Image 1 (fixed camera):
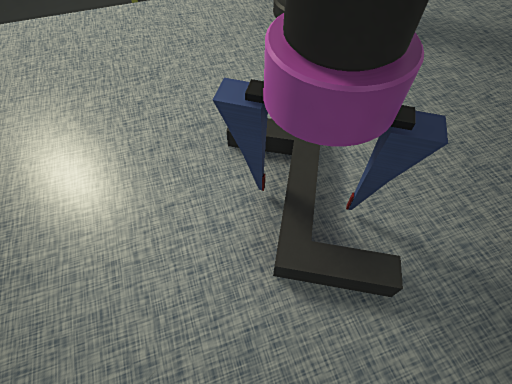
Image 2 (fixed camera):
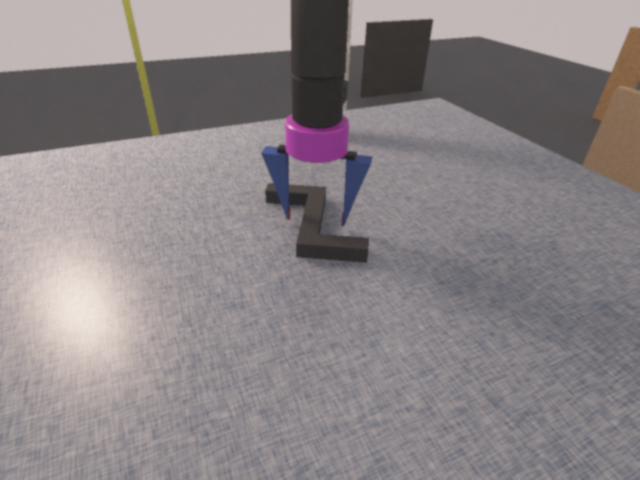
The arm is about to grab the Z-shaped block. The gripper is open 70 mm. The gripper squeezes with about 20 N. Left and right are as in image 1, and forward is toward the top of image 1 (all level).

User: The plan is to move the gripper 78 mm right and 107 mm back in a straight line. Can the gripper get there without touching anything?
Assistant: No.
